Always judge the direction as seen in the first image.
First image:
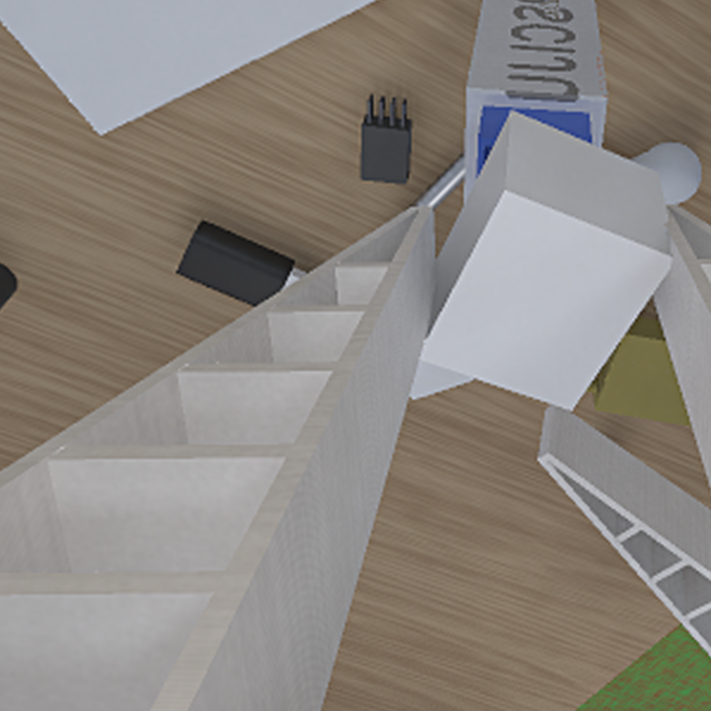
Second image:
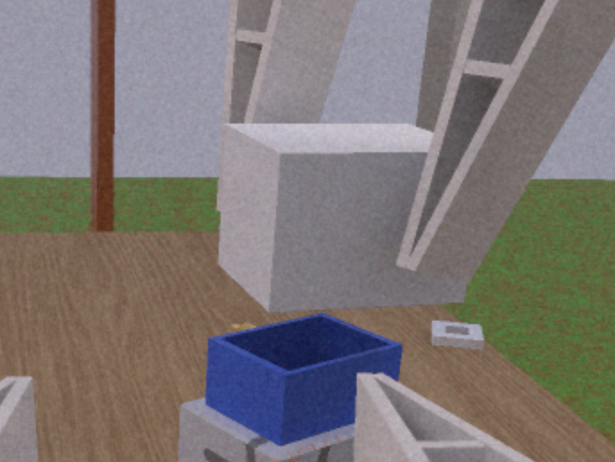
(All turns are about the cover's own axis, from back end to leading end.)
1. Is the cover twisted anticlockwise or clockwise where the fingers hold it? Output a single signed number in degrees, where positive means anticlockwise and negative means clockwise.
-26
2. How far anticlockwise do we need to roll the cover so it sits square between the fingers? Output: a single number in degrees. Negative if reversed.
26
